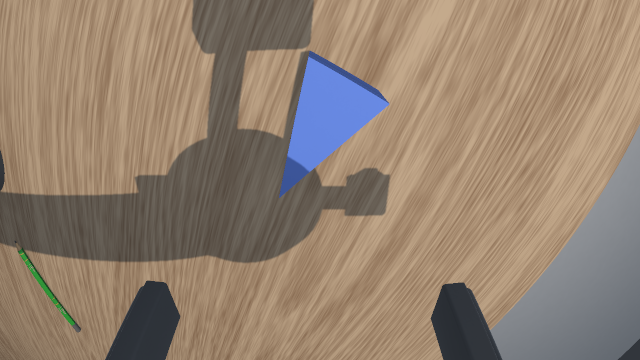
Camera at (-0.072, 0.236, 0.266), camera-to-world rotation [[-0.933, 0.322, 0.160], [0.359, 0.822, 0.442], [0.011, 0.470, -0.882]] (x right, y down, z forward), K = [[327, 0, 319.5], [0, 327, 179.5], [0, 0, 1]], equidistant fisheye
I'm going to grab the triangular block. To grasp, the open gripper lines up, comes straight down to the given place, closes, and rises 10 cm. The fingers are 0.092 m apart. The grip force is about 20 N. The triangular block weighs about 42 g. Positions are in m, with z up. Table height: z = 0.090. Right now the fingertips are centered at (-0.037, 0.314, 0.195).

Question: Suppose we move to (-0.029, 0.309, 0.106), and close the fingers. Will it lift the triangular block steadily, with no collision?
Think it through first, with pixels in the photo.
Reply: Open fingertips: (212, 178) and (374, 178)
Their height above the table: 0.016 m
Way in: clear.
The fingers overlap it by 0.014 m from their tips.
Width at the pads: 0.013 m
Once gripped, the pads press on it about 15° from head-on.
Weight: about 42 g
Center of mass: (323, 113), 0.039 m horizontally from the middle of where it's gripped
The pads can hold that.
Answer: Yes
